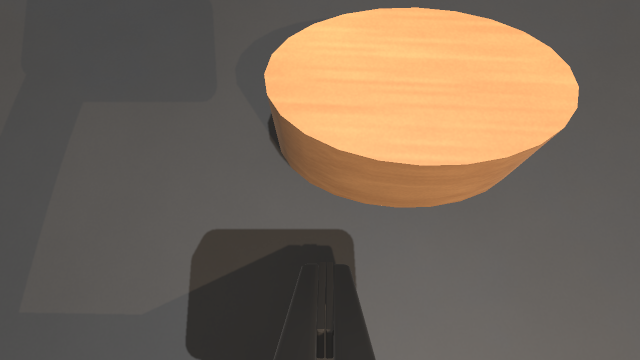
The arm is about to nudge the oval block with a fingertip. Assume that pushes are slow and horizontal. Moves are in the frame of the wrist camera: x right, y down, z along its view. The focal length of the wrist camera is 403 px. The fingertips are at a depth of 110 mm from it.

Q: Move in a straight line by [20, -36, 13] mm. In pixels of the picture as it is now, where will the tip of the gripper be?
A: [392, 146]

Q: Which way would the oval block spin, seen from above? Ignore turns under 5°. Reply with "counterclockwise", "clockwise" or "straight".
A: straight

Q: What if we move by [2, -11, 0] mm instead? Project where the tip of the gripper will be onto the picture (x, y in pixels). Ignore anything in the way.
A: [331, 233]
